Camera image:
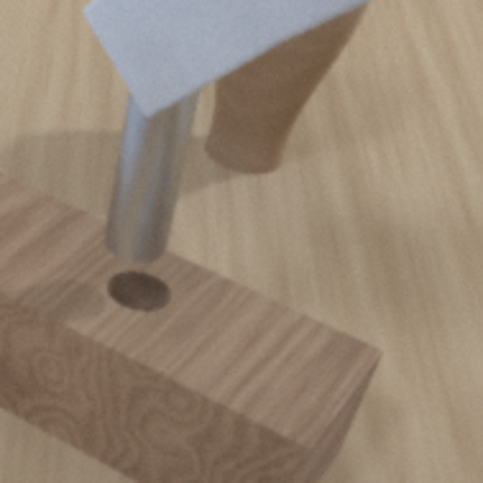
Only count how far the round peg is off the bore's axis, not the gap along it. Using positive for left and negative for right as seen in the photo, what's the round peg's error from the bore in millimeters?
+2.8 mm
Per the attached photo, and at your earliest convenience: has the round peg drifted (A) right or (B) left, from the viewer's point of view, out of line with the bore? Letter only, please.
B
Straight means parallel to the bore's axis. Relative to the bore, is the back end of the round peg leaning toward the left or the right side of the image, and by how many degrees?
Toward the left side, 2 degrees
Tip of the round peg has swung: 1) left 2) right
2
